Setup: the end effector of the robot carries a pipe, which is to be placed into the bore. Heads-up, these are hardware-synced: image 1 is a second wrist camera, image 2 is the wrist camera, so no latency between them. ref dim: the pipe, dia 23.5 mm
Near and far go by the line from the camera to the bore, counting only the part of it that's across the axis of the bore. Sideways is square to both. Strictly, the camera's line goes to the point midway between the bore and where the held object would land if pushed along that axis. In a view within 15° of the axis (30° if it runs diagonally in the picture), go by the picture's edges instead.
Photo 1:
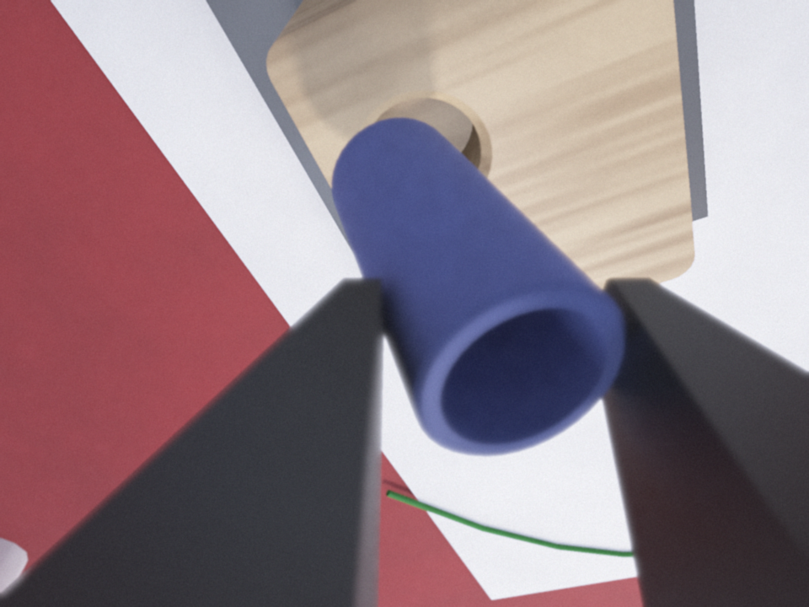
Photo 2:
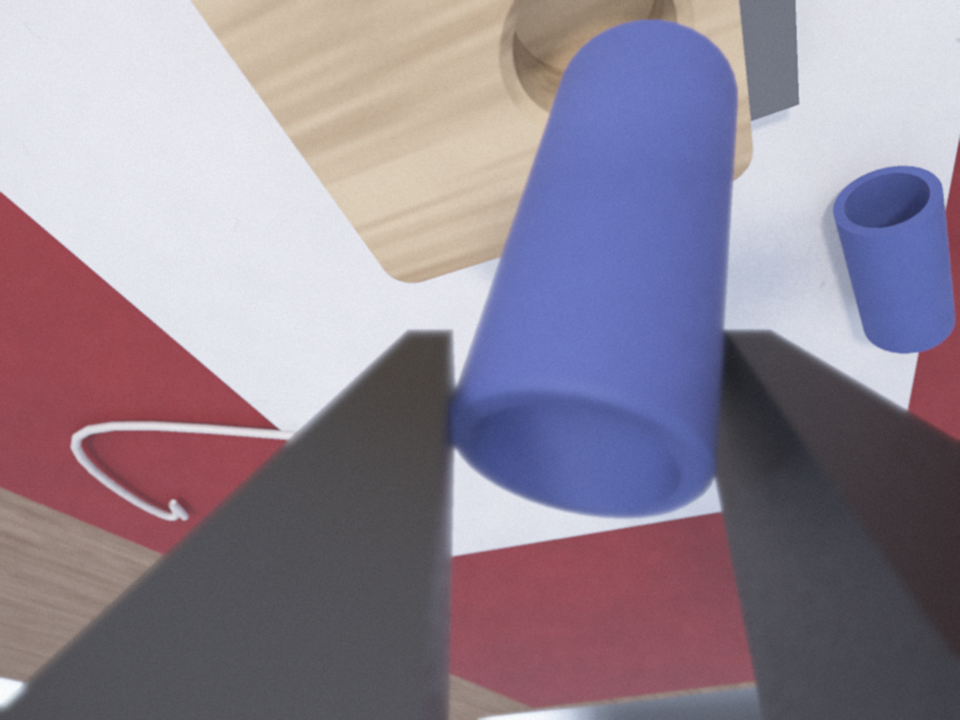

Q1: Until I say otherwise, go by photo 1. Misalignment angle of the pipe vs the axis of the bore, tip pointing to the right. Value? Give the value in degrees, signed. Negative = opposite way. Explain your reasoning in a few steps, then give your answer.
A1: Tip at [396, 183]
50 mm back along its center line: [511, 359]
If it were straight, that would be at [390, 398]
The difference has a component of 120.6 px to the right
At about 9.26 px/mm, that's 120.6 / 9.26 = 13.0 mm
Its rear end leans asin(13.0 / 50) = 15° that way, so its tip points to the left
So: -15
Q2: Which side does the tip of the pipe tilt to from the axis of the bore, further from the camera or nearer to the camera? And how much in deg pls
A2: further, 5°
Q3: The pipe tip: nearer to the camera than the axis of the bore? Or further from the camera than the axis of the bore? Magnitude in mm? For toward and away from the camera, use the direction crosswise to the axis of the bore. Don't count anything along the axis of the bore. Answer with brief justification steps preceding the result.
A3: Photo 1: tip at [396, 183], bore at [422, 161]
Photo 2: tip at [643, 108], bore at [595, 52]
Let g be the gap along the axis, d the offset away from photo 1's camera, and s the offset to the right in photo 1
s ≈ -5.2 mm
In photo 1 it looks 3.5 mm out along the axis: 0.42 g + 0.9 d + 0.05 s = 3.5
In photo 2 it looks 8.7 mm out along the axis: 0.44 g - 0.84 d - 0.31 s = 8.7
Solving: g = 12.7 mm, d = -1.8 mm
So: nearer, 1.8 mm
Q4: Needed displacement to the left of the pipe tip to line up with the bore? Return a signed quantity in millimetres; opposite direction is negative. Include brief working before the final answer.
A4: Tip at [396, 183], bore at [422, 161]
Gap along the axis ≈ 12.7 mm
Pushed straight in, it lands at [396, 153]
Its miss has a component of 25.8 px to the left
Scale that way ≈ 5.0 px/mm
Offset = 25.8 / 5.0 = 5.2 mm
So: -5.2
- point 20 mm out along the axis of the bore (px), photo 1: [425, 212]
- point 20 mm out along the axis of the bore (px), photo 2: [614, 126]
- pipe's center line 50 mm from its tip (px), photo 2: [578, 428]
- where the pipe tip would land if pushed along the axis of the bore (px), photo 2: [629, 63]
